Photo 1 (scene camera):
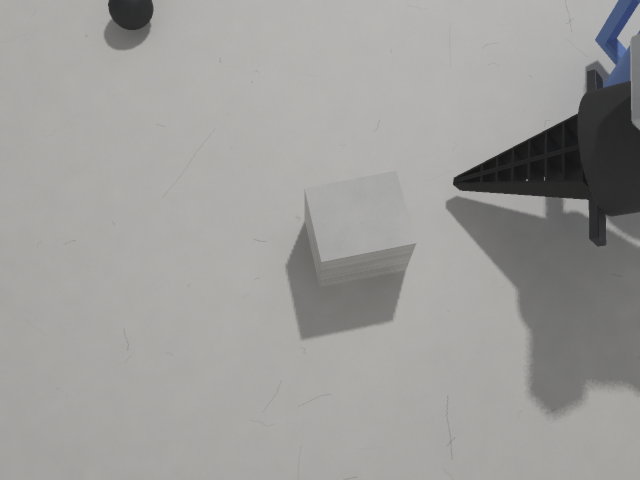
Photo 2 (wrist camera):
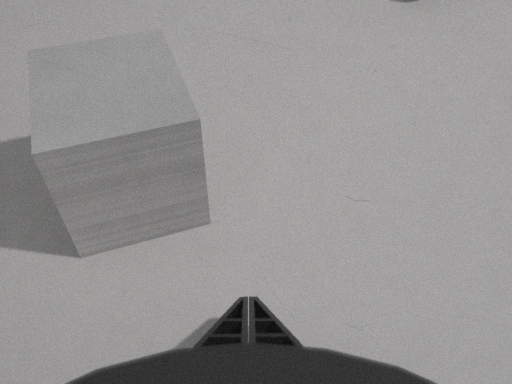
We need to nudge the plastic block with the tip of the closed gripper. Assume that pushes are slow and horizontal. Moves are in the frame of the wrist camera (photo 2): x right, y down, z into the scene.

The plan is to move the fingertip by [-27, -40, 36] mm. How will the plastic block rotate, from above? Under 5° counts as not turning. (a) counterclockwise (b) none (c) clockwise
a

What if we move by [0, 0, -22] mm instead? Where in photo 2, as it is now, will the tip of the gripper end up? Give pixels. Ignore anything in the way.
[247, 332]
